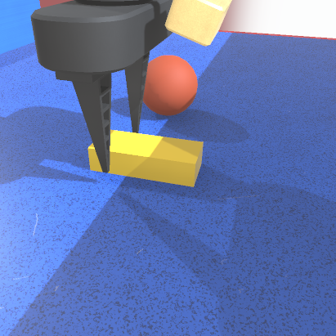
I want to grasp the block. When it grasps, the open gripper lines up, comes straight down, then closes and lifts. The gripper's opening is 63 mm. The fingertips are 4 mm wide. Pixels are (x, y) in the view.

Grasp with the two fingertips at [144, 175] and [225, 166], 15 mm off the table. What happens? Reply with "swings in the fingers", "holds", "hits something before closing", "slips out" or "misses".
slips out
